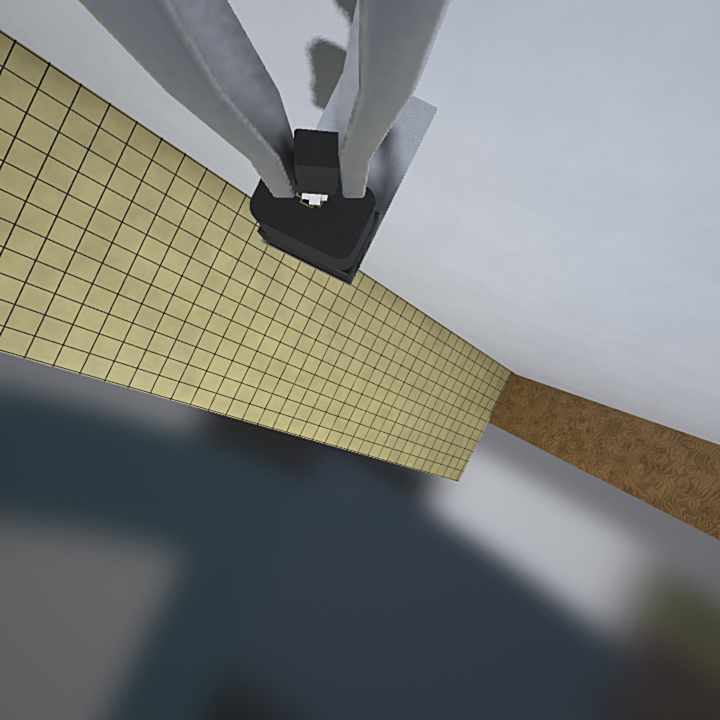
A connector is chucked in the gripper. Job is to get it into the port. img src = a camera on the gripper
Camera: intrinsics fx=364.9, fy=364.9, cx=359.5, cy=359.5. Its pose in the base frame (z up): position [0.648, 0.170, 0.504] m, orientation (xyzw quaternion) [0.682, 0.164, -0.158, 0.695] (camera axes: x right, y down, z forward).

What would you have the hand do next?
Tilt the connector's back end 8 degrees left and 5 degrees away from the camera, pivoting on its tip. Turn it 26 degrees clockwise, as seen from its back end. Move the connector 1.3 mm left and 3.8 mm away from the camera. Then slide it straight in.
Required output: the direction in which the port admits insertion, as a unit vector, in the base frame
[0.01, -1.00, 0.00]
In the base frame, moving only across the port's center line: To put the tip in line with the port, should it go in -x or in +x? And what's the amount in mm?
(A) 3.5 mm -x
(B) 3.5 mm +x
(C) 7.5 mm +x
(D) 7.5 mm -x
A
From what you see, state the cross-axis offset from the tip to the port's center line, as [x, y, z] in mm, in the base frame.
[-3.5, 0.0, -1.9]
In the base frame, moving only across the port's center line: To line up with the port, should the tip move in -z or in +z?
-z
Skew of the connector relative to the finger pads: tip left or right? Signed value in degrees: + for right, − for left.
-9
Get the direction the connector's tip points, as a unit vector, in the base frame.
[-0.15, -0.99, 0.03]
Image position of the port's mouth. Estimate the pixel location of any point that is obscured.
(311, 193)
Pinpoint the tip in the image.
(314, 192)
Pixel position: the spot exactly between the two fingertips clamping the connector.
(318, 168)
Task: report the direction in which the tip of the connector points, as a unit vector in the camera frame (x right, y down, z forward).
[-0.16, -0.06, 0.99]
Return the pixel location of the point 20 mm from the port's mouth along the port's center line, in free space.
(305, 173)
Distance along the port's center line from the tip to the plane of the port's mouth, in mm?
8.2 mm
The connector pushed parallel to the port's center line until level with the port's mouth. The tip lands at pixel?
(316, 200)
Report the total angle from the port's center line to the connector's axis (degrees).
9
